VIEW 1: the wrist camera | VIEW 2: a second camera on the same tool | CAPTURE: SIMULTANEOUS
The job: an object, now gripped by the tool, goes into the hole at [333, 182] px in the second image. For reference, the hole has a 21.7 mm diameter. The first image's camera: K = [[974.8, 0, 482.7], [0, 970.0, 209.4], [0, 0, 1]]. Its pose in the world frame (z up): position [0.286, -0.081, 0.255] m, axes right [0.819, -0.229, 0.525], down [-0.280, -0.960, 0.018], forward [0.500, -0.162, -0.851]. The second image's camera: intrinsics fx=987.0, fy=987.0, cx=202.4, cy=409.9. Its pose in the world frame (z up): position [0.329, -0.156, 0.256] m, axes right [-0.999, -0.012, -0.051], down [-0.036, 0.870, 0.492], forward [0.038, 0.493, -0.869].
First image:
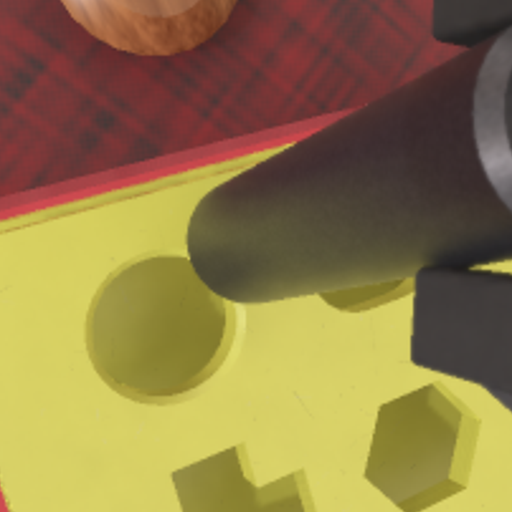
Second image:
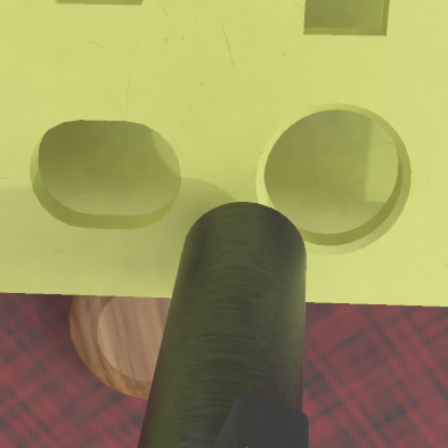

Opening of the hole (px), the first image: [168, 326]
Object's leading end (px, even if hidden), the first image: [247, 241]
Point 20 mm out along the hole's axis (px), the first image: [206, 344]
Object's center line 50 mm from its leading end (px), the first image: [393, 191]
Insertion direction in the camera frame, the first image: [-0.53, -0.02, 0.85]
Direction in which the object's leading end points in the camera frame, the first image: [-0.52, 0.14, 0.84]
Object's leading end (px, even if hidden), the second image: [244, 253]
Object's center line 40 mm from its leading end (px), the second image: [224, 412]
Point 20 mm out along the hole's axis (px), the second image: [342, 224]
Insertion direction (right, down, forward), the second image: [0.05, -0.49, 0.87]
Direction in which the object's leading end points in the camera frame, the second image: [0.10, -0.61, 0.78]
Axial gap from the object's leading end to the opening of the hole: 0.6 cm
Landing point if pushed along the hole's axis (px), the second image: [245, 239]
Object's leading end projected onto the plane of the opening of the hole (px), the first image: [234, 240]

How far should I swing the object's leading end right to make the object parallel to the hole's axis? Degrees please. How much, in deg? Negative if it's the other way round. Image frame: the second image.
-4

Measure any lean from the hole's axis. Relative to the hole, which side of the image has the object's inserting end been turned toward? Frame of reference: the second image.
Right

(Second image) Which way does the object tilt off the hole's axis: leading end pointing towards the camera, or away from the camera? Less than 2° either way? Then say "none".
Towards

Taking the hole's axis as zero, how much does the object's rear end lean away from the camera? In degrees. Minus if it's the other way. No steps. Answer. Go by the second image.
+8

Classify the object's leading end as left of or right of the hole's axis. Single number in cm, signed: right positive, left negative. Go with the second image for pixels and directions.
-1.4

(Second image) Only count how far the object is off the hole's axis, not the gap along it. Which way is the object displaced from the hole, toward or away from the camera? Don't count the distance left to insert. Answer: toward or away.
away

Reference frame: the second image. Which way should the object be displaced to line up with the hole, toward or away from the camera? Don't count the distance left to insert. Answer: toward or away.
toward

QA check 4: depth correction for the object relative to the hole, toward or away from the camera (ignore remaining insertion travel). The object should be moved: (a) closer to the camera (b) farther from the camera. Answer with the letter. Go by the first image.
a
